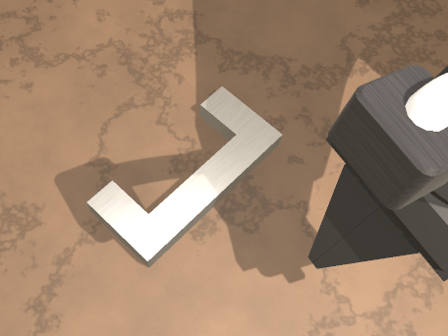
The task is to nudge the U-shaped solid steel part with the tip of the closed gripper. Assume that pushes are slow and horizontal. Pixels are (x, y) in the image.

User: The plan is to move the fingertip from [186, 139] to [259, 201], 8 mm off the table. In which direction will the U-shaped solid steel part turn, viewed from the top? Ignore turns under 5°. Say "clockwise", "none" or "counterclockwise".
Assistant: clockwise
